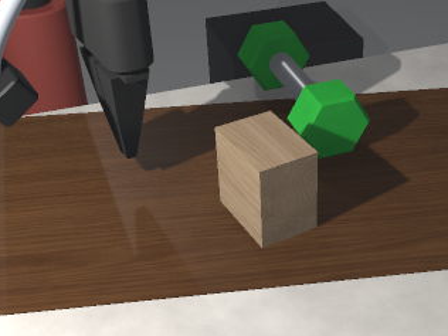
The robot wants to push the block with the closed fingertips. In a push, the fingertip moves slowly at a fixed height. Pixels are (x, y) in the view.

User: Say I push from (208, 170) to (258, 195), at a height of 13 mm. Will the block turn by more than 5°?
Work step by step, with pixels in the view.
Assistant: In the view, it goes mostly right.
The center of mass is at (266, 178). Projected to the push's height, it's at (267, 200).
The push's line passes through the center of mass.
Pushing right, through the center of mass, slides it with almost no turn.
Answer: No.
